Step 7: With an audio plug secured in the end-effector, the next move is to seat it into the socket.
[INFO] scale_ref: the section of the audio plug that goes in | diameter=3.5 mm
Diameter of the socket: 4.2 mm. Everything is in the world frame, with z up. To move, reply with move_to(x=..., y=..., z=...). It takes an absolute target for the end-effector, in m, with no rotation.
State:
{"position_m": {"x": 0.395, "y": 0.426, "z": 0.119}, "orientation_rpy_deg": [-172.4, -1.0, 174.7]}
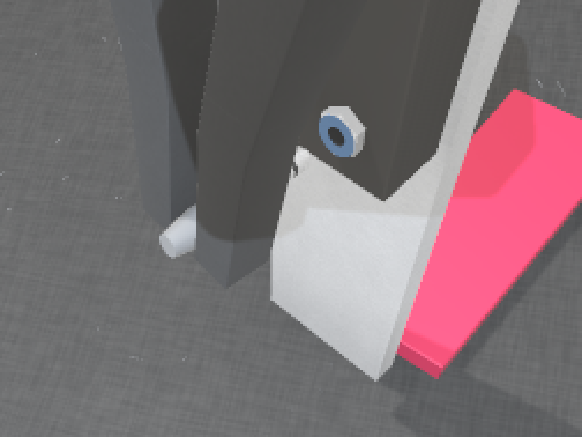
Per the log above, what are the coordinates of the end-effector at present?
{"x": 0.395, "y": 0.426, "z": 0.119}

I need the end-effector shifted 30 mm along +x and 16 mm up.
move_to(x=0.425, y=0.426, z=0.135)
